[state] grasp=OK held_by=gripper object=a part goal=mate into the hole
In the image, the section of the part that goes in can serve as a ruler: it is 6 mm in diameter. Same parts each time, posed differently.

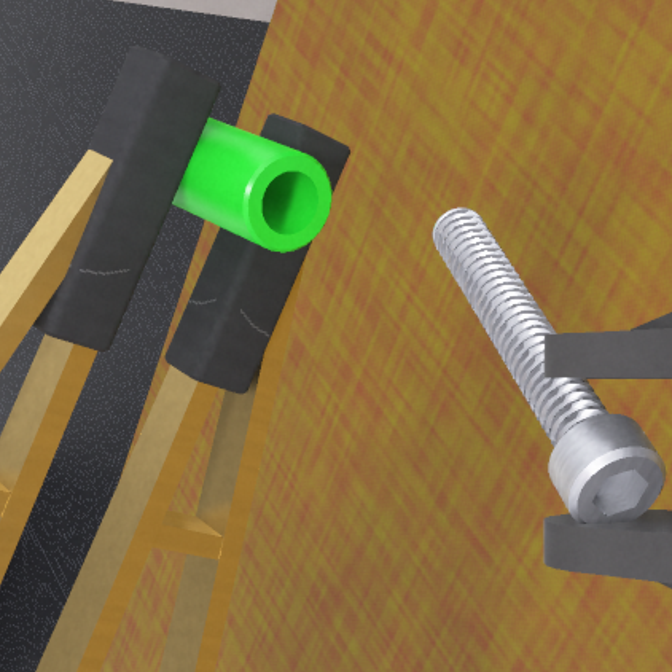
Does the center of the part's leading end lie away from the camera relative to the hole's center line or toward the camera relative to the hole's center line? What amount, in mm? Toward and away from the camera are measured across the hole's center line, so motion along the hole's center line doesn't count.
Away, 9.2 mm
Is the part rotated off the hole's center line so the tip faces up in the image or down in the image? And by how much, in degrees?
Up, 21°
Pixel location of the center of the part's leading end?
x=457, y=229

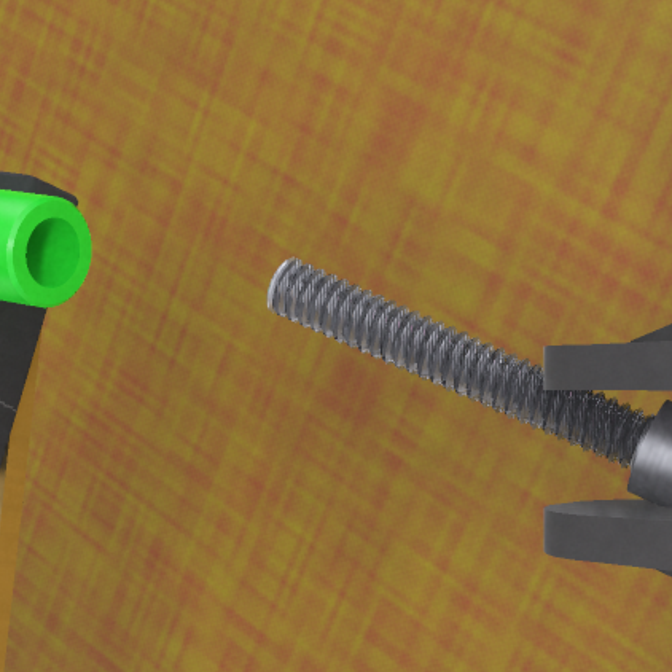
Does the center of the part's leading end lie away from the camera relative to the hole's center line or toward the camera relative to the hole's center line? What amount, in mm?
Away, 2.8 mm
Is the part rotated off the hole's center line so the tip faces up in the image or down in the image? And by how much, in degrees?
Up, 14°
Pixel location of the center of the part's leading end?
x=281, y=284

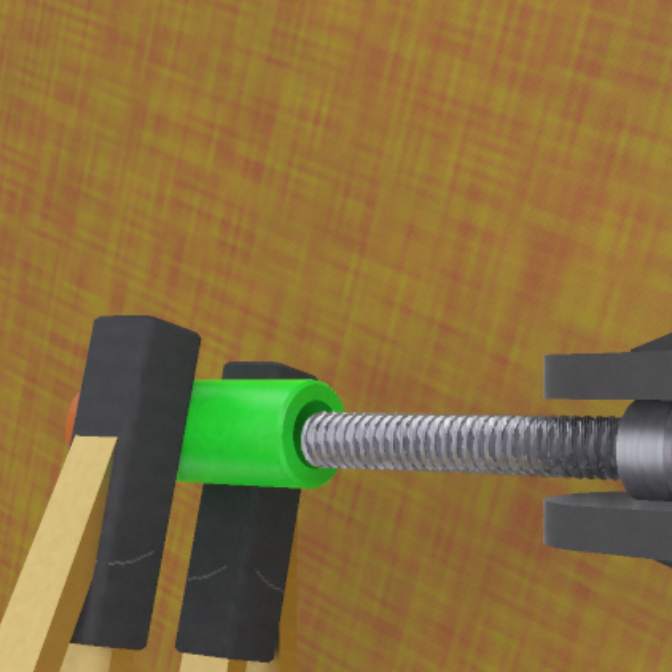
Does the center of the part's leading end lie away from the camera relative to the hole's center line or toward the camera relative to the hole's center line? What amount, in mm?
Toward, 1.1 mm
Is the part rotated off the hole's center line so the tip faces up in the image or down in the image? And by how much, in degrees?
0°
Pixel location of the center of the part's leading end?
x=318, y=439
